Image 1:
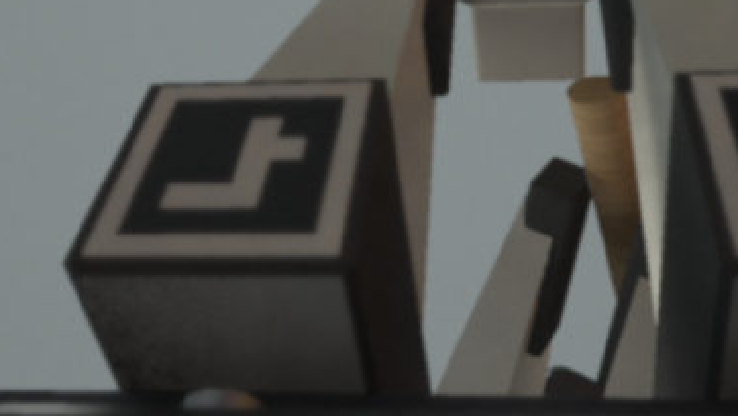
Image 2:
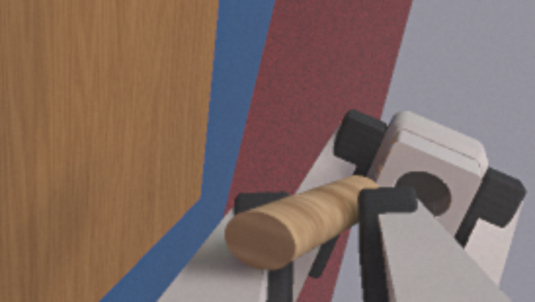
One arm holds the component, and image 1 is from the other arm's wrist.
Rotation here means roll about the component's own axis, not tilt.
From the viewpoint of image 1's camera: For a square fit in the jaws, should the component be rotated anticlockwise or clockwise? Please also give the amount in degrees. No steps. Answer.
Clockwise, 20°
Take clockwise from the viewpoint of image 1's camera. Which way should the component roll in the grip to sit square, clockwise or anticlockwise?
Clockwise
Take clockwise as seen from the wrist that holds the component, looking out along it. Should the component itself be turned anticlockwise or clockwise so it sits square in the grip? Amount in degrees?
Anticlockwise, 20°
